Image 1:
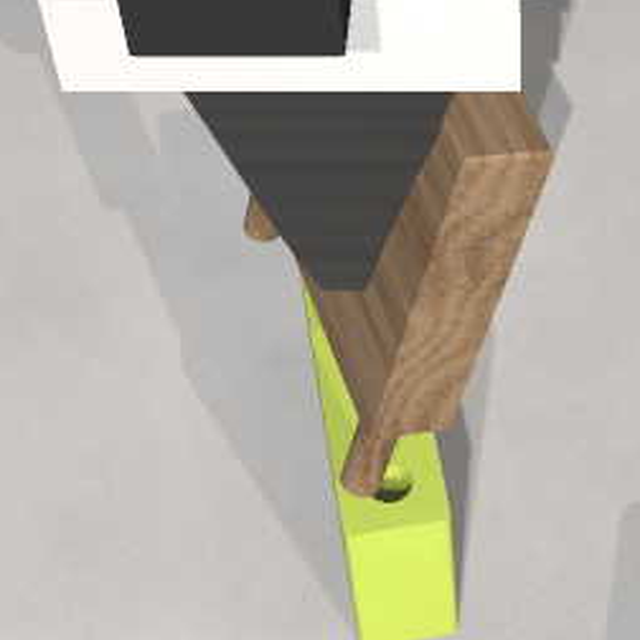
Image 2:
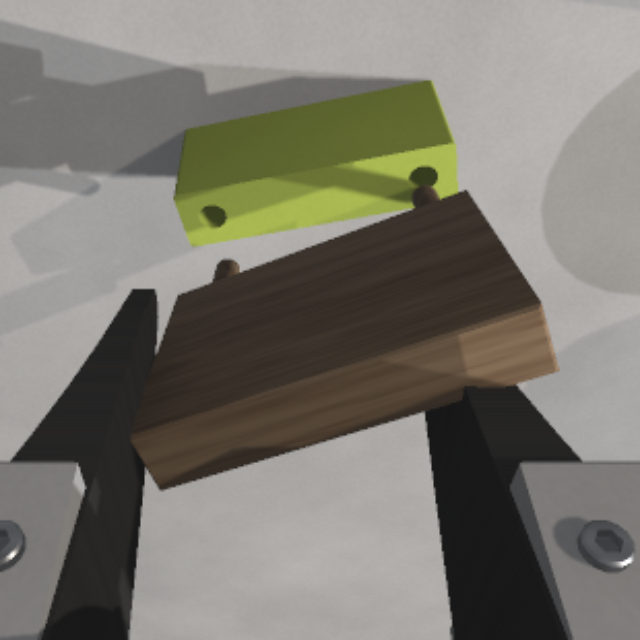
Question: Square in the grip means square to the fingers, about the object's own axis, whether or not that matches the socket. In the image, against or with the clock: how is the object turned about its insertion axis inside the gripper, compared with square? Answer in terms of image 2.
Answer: against the clock
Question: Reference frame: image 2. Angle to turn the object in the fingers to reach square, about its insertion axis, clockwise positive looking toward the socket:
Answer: +22°
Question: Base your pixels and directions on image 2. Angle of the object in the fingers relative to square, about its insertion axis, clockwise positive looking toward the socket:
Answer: -22°
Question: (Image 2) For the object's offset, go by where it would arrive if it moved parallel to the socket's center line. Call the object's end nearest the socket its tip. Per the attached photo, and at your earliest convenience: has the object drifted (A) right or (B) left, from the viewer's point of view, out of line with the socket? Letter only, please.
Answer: A
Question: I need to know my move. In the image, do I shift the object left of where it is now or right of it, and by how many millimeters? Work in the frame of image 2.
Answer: Left of it, 0.7 mm
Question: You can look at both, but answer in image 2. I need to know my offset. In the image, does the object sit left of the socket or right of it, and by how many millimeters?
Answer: Right of it, 0.7 mm
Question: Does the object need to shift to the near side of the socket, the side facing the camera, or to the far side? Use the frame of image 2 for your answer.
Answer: near
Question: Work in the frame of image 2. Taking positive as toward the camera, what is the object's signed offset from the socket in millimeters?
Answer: -6.3 mm
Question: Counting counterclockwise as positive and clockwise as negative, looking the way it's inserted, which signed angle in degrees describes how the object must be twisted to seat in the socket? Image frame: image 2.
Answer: -11°
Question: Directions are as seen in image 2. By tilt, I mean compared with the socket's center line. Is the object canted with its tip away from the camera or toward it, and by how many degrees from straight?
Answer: Tip away from the camera, 16°
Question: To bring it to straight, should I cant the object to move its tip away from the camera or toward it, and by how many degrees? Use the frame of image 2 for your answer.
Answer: Tip toward the camera, 16°
